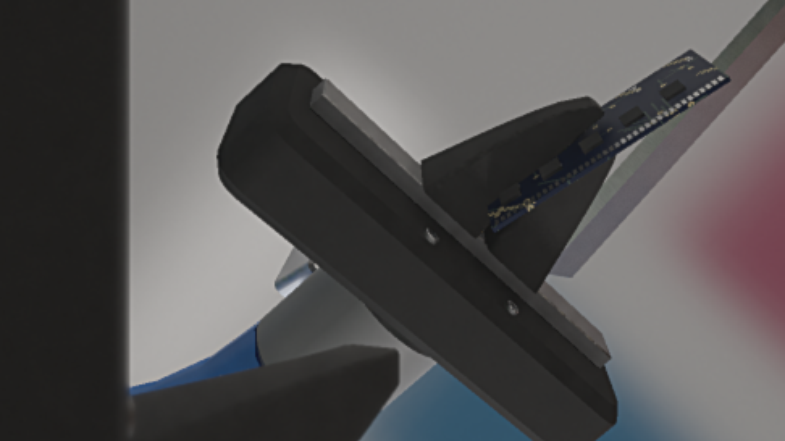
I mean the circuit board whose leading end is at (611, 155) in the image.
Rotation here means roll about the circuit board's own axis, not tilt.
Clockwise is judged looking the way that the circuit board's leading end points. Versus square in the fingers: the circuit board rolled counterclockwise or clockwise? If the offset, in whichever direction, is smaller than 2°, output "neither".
counterclockwise

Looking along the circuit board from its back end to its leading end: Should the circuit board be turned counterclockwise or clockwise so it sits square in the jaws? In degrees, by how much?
clockwise, 10°

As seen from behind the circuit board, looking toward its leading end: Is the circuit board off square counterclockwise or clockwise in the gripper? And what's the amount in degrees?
counterclockwise, 10°
